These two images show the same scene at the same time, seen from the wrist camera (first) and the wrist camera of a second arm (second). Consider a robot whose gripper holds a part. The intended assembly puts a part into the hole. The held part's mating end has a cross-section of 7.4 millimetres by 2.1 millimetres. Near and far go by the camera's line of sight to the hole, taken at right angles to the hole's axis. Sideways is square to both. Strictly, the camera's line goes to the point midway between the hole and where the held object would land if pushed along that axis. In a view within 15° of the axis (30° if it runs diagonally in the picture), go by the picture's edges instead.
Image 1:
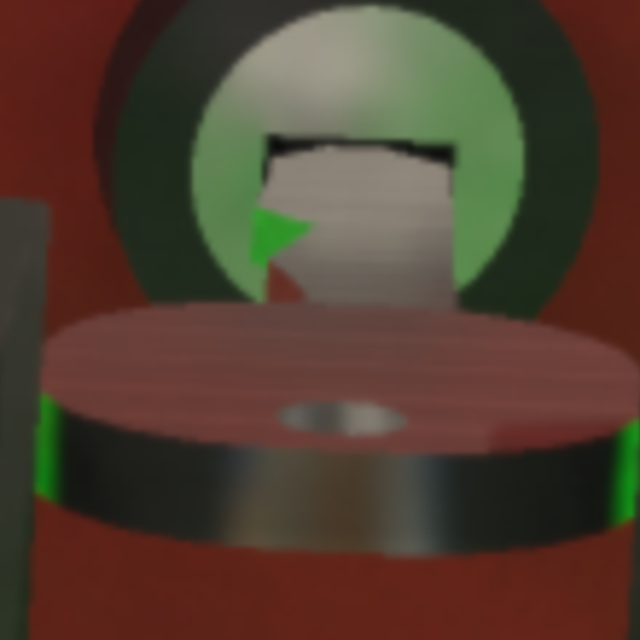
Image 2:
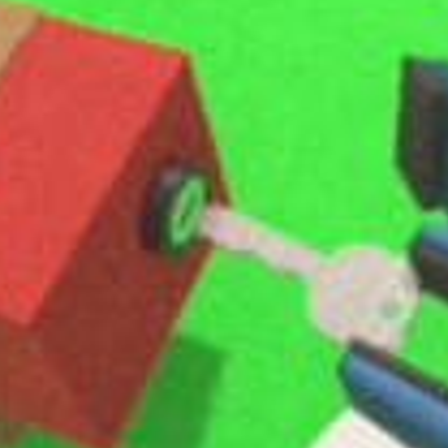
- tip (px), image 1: (354, 174)
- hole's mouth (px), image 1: (359, 168)
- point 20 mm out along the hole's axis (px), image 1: (447, 321)
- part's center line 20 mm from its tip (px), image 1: (348, 287)
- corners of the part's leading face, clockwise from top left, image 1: (328, 146), (384, 149), (381, 202), (325, 199)
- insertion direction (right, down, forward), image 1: [-0.25, -0.20, 0.95]
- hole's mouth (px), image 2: (187, 211)
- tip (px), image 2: (197, 216)
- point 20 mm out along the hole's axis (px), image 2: (277, 239)
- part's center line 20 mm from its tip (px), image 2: (279, 256)
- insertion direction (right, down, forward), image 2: [-0.92, -0.20, 0.35]
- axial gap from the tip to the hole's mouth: 2.8 mm
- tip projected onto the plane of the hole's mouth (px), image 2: (185, 212)
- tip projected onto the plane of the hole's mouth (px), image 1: (344, 155)
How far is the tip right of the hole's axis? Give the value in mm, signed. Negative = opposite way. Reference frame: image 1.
-0.3
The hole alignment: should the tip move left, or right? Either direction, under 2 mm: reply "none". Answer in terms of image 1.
none
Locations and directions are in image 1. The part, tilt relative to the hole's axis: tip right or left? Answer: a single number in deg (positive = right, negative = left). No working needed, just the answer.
6
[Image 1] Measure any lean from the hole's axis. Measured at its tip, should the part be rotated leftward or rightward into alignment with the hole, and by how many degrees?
Leftward, 6°
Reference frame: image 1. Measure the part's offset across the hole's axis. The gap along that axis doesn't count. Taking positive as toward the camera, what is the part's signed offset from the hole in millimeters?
+0.8 mm
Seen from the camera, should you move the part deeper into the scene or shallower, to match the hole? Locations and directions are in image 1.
Deeper
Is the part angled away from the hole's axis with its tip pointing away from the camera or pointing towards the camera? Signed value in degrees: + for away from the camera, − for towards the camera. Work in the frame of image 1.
9
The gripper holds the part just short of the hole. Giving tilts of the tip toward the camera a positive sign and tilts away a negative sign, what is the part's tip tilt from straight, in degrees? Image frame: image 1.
-9°
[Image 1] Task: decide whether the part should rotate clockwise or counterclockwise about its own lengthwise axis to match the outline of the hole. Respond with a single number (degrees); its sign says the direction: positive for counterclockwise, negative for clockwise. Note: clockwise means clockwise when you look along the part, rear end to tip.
-2
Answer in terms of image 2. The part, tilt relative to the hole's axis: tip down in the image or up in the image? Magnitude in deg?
7° up
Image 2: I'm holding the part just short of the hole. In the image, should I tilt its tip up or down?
Down
